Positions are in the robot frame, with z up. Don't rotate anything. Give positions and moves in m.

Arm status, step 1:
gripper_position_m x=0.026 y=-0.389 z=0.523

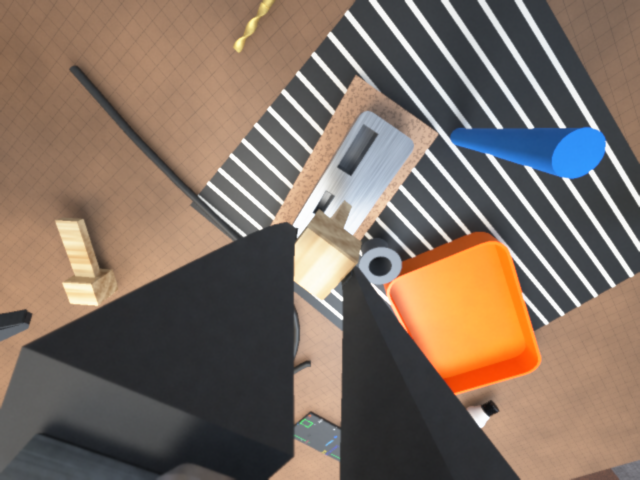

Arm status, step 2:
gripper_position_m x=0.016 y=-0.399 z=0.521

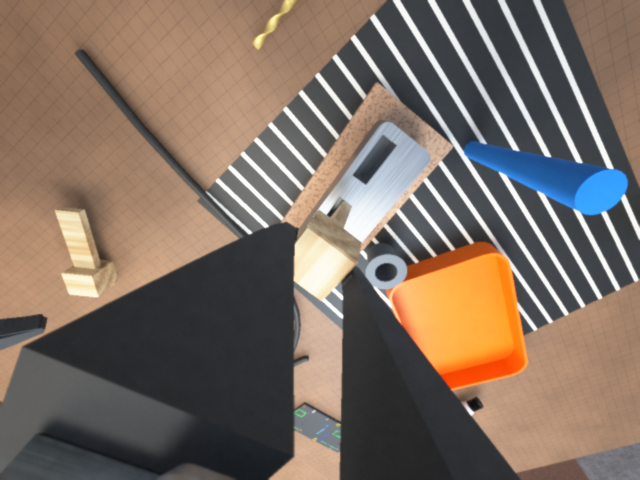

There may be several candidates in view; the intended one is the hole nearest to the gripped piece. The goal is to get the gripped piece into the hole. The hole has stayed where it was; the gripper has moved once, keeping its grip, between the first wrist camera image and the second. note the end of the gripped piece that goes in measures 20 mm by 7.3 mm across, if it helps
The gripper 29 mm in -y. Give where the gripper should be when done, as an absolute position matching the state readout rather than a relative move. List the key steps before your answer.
Now at x=0.016 y=-0.399 z=0.521
Move by x=0.000 y=-0.029 z=0.000
x: 0.016 + 0.000 = 0.016
y: -0.399 - 0.029 = -0.428
z: 0.521 + 0.000 = 0.521
So: x=0.016 y=-0.428 z=0.521
